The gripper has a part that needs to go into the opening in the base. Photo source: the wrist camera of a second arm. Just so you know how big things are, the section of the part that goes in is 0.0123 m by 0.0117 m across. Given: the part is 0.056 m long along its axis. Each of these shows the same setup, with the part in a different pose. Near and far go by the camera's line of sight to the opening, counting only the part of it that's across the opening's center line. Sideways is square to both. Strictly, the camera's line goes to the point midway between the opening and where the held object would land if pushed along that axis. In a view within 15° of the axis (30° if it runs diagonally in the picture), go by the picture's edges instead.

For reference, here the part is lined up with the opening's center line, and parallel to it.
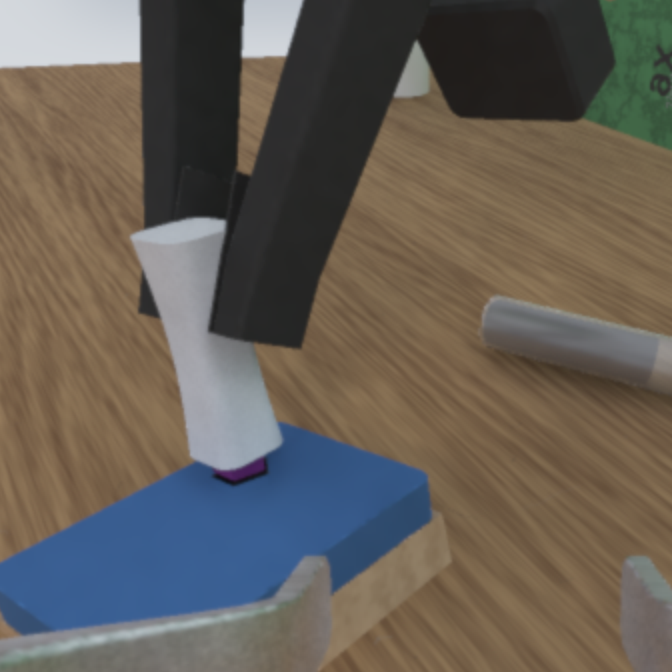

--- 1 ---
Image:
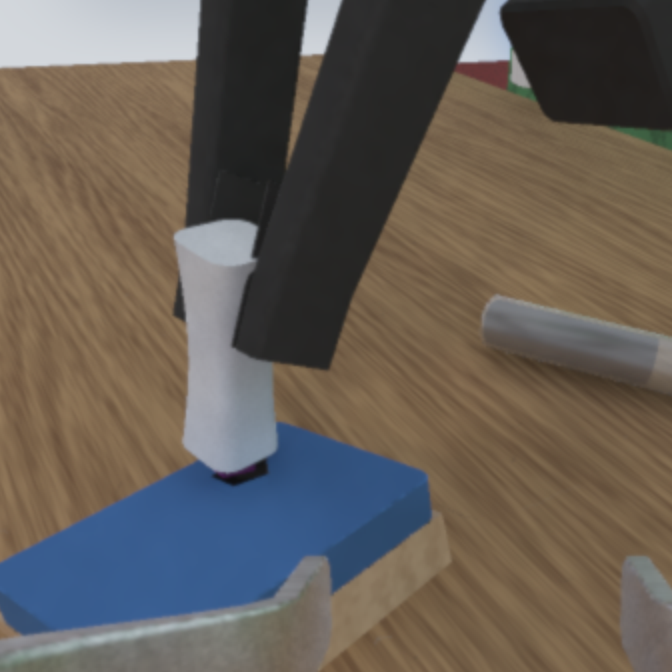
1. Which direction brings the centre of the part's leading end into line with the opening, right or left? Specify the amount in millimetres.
Right, 2 mm
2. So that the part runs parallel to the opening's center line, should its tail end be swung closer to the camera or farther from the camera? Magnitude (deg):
Farther, 13.0 deg
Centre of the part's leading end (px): (231, 461)
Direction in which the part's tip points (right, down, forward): [-0.18, 0.78, 0.60]

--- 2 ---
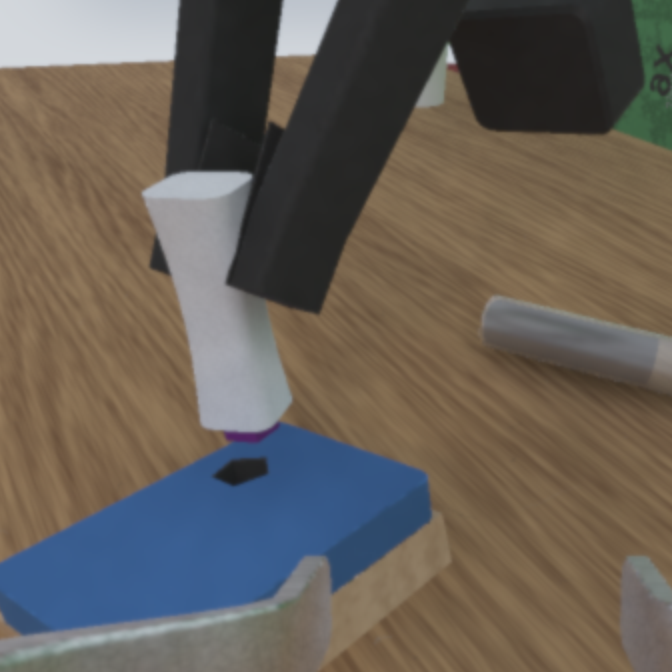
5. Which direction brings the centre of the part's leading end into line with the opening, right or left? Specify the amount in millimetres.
Left, 4 mm
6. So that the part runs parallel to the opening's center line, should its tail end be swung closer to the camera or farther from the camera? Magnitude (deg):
Farther, 5.0 deg
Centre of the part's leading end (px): (251, 430)
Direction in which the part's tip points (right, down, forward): [0.03, 0.83, 0.55]

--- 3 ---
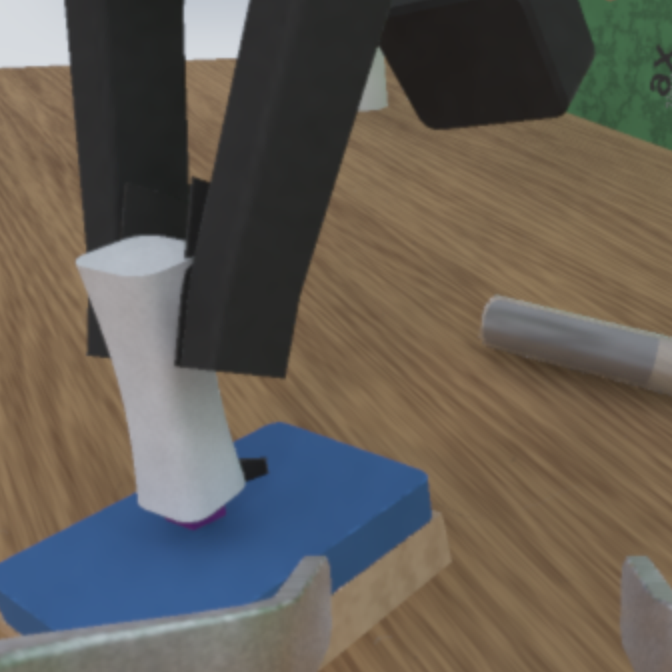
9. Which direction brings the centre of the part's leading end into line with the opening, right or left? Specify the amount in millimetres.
Right, 11 mm
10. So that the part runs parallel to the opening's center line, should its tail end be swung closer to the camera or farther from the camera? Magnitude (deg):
Farther, 5.1 deg
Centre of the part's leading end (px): (197, 512)
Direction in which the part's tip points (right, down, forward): [-0.01, 0.84, 0.54]
